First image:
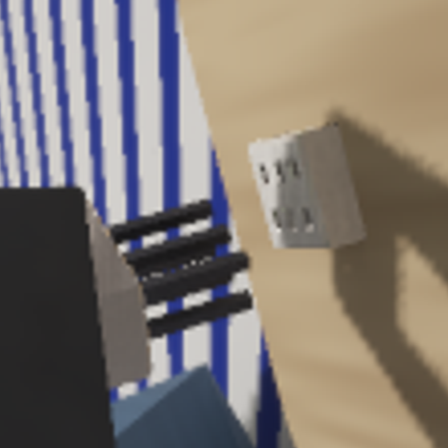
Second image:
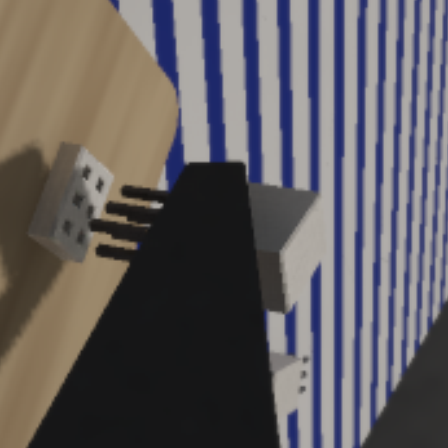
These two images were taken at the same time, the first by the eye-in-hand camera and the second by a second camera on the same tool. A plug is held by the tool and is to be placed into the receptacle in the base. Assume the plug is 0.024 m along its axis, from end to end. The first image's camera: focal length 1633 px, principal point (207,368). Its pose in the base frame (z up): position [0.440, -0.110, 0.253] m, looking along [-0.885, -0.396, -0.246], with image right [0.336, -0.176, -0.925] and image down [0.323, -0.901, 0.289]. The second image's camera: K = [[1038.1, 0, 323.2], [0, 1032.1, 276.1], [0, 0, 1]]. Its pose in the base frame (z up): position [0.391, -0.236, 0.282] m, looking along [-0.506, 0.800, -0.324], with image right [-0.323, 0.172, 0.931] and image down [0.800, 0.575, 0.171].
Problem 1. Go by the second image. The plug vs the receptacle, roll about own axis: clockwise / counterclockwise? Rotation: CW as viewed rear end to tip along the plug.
clockwise
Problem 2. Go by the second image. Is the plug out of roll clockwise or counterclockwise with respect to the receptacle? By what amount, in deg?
clockwise, 33°
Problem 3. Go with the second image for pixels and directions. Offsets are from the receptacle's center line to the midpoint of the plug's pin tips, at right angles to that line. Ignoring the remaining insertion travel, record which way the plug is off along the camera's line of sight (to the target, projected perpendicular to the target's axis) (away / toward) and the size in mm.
Toward, 3 mm
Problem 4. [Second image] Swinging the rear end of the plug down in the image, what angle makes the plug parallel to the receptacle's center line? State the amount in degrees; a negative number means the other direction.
0
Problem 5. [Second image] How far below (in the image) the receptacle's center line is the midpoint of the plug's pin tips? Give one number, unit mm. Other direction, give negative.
1
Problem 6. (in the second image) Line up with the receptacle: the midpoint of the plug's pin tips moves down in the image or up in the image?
up
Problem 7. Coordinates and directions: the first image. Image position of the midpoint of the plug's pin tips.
(230,252)
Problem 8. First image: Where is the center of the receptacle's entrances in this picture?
(283,195)
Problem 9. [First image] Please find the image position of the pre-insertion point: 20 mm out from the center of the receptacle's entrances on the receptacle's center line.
(24,270)
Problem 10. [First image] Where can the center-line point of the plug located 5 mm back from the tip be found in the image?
(164,272)
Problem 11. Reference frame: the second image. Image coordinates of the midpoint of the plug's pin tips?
(110,219)
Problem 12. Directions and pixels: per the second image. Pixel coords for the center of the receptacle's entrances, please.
(84,205)
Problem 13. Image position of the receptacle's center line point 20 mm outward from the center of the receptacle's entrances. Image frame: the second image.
(237,232)
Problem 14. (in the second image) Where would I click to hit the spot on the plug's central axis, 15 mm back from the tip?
(229,239)
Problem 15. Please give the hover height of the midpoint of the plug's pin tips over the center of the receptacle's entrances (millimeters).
6 mm
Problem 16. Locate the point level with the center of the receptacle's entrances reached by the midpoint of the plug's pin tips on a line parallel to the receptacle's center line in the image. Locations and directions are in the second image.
(67,212)
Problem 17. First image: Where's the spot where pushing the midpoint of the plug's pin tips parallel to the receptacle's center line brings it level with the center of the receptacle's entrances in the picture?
(302,231)
